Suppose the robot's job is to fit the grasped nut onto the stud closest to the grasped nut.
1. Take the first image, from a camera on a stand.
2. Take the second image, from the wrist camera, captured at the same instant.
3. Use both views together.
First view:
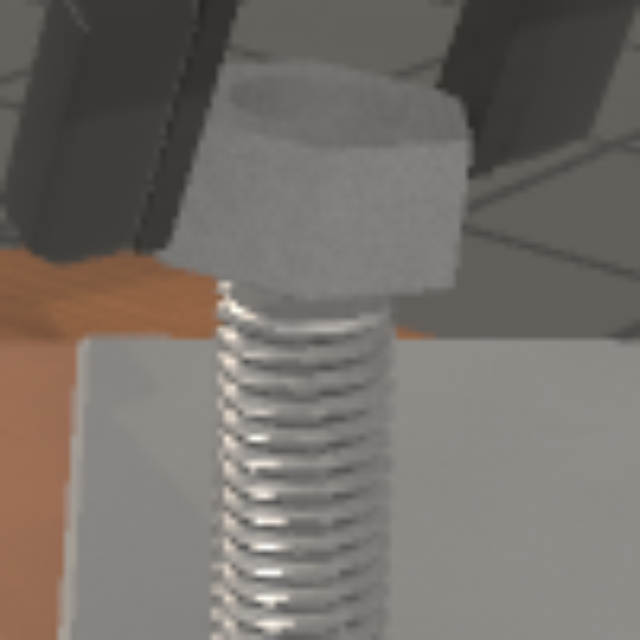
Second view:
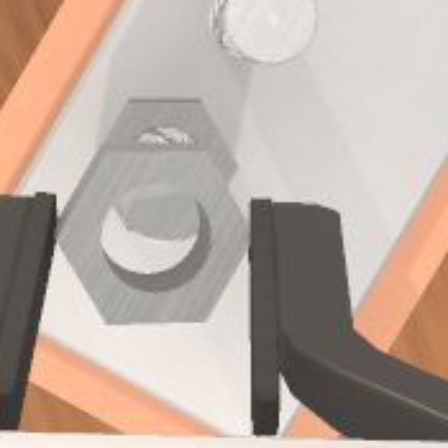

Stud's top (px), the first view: (309, 294)
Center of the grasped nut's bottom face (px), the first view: (302, 252)
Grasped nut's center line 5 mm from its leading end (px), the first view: (312, 165)
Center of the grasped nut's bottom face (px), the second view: (148, 222)
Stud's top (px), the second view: (166, 198)
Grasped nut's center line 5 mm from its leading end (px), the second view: (153, 231)
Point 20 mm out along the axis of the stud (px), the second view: (167, 231)
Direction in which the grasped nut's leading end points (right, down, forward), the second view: [-0.16, -0.08, 0.98]
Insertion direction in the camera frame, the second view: [-0.06, -0.07, 1.00]
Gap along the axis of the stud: 3.4 mm
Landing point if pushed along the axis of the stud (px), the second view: (148, 217)
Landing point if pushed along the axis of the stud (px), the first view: (301, 310)
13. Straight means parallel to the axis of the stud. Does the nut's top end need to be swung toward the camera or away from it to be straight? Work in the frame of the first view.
The top end needs to be swung toward the camera.
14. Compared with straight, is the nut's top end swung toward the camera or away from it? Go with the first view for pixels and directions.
The top end is swung away from the camera.
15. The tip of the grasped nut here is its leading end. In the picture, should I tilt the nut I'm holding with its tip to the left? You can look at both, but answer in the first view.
No
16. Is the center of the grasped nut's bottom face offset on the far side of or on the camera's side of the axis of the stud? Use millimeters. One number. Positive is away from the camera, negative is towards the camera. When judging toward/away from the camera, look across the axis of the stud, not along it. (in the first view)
-2.6
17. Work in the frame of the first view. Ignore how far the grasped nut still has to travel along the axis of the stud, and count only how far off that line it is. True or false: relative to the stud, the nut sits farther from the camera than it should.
False
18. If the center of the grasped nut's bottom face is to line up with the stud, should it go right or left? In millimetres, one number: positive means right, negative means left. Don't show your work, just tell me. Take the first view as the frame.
0.5
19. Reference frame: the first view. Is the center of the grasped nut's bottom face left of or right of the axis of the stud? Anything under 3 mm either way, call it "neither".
neither
